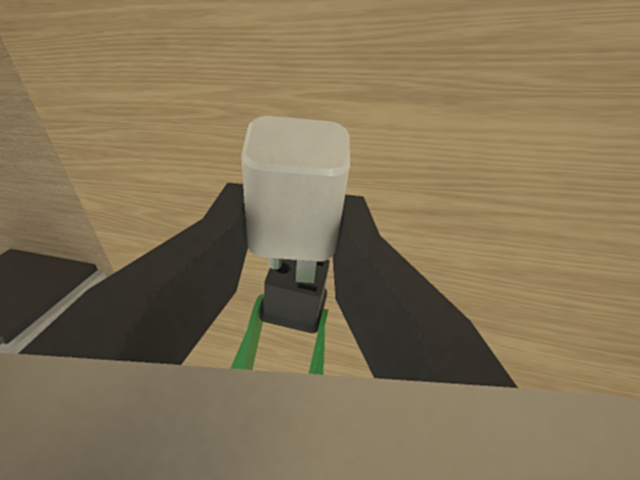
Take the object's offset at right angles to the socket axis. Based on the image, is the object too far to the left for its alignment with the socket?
Yes
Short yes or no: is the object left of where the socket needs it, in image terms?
Yes
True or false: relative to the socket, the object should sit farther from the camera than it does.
True
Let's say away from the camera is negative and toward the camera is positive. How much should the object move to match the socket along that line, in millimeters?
-5 mm
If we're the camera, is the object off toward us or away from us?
toward us
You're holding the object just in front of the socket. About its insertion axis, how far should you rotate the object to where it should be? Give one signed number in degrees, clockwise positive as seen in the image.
+10.7°
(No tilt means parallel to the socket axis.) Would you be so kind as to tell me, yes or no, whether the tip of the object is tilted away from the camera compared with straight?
Yes
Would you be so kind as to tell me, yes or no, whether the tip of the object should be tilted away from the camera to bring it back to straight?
No
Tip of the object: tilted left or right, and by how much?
Right by 1.6°
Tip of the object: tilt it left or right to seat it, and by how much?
Left by 1.6°
